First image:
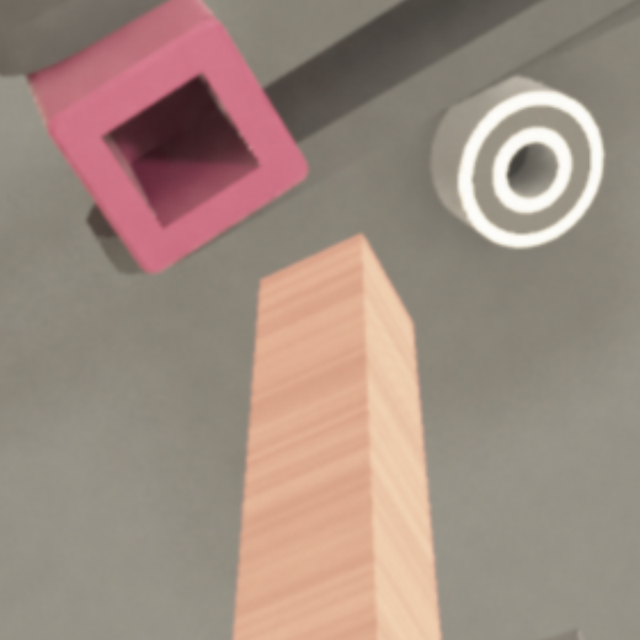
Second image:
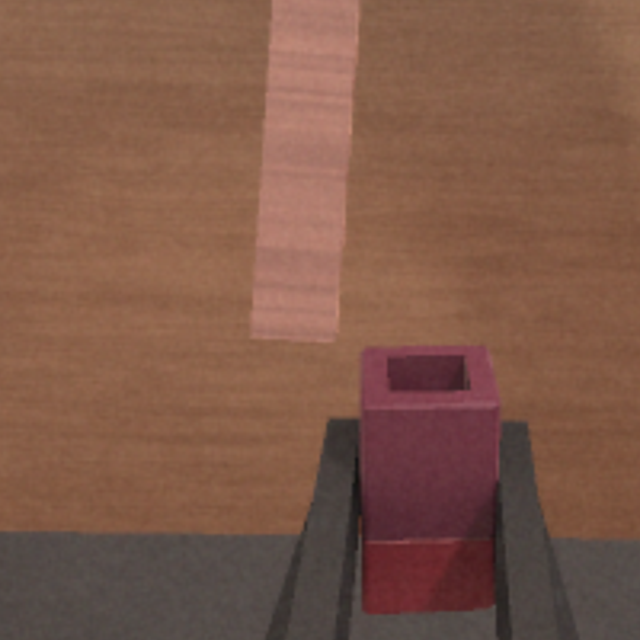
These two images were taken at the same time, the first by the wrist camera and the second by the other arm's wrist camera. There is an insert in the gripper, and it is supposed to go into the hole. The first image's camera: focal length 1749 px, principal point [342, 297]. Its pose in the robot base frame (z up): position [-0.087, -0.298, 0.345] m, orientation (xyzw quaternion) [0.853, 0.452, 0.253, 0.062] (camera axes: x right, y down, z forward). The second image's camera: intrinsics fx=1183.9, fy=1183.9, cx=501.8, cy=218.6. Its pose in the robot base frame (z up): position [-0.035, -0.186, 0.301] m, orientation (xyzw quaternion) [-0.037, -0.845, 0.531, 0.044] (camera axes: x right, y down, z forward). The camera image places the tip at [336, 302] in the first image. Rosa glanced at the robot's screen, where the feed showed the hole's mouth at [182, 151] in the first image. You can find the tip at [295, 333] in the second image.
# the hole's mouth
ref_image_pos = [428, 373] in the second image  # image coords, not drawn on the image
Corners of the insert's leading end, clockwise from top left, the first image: [260, 280], [361, 233], [412, 323], [313, 367]
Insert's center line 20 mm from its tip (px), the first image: [338, 461]
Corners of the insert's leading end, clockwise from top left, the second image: [258, 324], [337, 329], [334, 342], [250, 337]
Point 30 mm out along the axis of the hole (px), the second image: [432, 81]
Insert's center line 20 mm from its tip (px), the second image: [309, 124]
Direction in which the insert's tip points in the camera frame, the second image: [-0.08, 1.00, 0.05]
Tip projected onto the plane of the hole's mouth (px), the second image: [296, 390]
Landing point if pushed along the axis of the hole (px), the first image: [313, 268]
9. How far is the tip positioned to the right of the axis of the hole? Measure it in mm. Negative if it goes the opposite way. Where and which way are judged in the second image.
-13
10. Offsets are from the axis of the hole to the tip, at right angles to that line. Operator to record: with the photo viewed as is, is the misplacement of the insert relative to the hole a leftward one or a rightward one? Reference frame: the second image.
Leftward
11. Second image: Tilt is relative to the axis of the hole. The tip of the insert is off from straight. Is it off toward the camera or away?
toward
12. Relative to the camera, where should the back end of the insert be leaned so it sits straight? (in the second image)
Toward the camera
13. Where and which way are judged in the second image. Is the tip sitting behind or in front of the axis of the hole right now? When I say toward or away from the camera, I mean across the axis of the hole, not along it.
In front
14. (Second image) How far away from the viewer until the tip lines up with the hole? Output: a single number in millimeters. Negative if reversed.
3
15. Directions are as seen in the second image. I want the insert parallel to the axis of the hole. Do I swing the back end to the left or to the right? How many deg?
Left, 4 degrees
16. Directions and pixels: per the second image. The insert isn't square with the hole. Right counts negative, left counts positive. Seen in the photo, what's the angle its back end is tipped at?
-4°
